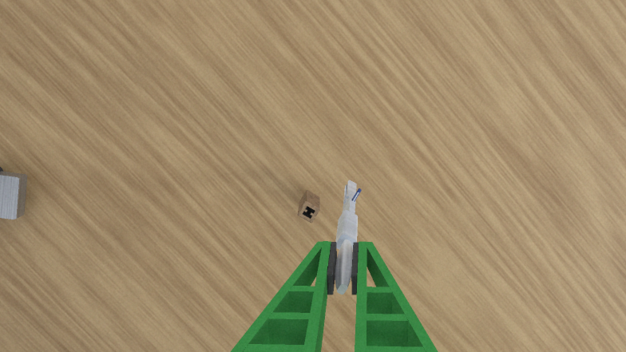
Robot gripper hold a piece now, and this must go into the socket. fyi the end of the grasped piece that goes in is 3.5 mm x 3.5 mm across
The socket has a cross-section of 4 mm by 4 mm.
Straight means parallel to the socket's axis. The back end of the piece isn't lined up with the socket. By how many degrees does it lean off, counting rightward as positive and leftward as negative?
-5°

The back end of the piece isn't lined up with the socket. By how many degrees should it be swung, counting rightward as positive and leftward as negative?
+5°

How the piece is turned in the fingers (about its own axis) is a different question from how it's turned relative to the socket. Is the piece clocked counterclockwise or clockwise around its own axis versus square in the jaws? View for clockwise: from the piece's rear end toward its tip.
Clockwise

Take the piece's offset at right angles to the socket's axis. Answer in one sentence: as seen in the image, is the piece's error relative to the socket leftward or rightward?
Its error is rightward.

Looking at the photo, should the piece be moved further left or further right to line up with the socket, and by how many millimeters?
Further left, 17.3 mm

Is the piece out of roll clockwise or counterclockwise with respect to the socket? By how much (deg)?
Hard to tell from this view: probably between 10° clockwise and 19° counterclockwise. A closer look or another angle would help.

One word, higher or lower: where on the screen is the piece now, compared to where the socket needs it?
higher

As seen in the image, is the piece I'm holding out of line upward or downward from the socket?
upward

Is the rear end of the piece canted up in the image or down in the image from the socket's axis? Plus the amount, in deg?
11° down

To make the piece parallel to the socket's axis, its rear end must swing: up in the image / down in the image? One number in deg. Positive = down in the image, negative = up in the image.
-11
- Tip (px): [350, 185]
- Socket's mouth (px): [308, 212]
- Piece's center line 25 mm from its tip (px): [348, 211]
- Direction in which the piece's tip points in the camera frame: [0.04, -0.30, 0.95]
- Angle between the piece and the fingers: 0°

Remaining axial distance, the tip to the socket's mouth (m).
Can't tell exactly from nearly end-on: probably 0.0000 to 0.0210 m. A look from the side would settle it.
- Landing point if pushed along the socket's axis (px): [350, 184]
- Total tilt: 12°
